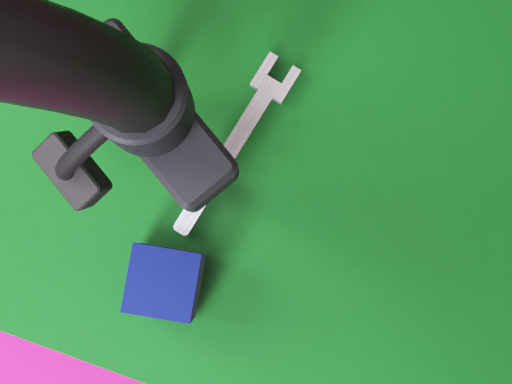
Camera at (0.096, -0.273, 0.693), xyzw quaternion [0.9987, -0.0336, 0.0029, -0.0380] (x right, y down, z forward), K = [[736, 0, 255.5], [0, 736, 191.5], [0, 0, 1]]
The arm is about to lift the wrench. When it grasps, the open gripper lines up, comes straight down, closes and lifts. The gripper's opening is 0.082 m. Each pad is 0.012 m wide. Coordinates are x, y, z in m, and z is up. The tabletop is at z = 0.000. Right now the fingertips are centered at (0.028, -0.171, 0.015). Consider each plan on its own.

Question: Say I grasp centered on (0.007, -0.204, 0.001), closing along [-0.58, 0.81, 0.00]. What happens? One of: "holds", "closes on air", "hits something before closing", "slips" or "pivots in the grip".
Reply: hits something before closing

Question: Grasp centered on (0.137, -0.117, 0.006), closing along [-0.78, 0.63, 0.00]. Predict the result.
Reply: It's held firmly, and lifts cleanly.

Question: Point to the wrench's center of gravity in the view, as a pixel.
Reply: (237, 138)

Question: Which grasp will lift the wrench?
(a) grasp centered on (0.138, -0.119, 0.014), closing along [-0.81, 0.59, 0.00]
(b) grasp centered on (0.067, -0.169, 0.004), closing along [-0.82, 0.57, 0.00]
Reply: (b)
